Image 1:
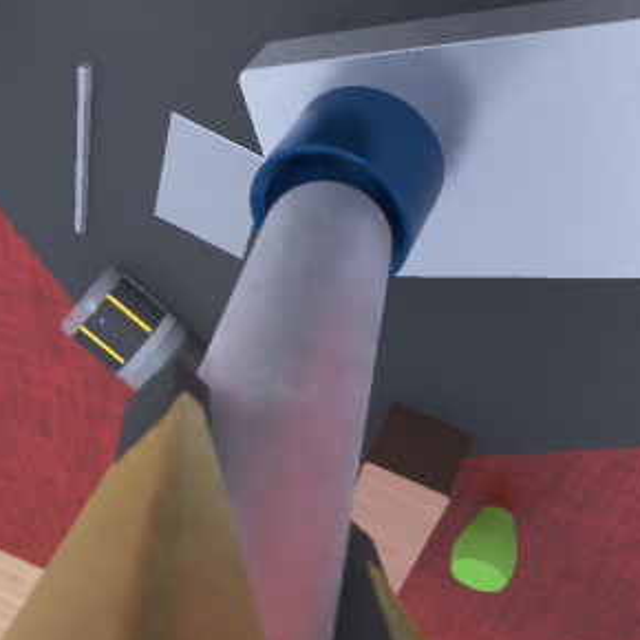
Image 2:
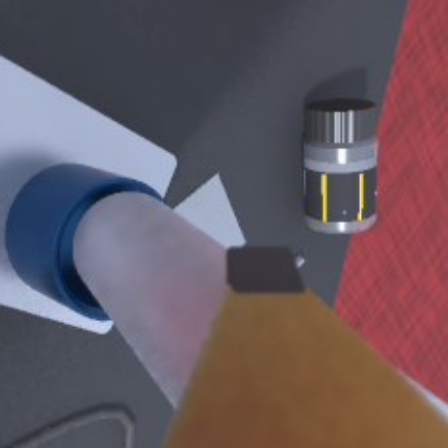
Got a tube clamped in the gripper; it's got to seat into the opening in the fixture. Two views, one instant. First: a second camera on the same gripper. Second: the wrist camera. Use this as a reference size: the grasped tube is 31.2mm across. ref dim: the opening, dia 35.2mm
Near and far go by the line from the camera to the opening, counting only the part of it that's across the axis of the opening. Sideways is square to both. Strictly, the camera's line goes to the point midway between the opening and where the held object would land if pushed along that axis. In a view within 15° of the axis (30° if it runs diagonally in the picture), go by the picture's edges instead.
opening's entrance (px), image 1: (327, 223)
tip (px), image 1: (326, 244)
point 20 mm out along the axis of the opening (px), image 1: (295, 275)
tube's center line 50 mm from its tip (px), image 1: (293, 356)
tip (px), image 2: (128, 247)
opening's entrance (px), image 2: (118, 251)
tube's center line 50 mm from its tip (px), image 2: (188, 306)
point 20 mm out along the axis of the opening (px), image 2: (160, 268)
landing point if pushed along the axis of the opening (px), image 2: (118, 243)
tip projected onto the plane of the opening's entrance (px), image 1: (334, 231)

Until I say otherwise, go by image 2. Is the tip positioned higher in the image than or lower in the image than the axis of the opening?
higher

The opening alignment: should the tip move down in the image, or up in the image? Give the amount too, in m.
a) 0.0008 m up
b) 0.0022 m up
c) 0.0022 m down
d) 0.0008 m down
c

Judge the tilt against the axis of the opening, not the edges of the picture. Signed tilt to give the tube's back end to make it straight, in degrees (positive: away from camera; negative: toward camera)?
+17°

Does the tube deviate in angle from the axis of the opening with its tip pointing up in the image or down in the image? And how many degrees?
up, 9°

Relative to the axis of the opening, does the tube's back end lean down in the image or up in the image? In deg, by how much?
down, 9°

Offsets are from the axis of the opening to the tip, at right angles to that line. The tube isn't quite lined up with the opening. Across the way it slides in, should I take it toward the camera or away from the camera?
away

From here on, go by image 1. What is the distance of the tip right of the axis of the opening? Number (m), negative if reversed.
+0.0023

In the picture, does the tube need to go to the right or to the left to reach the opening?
It needs to go to the left.
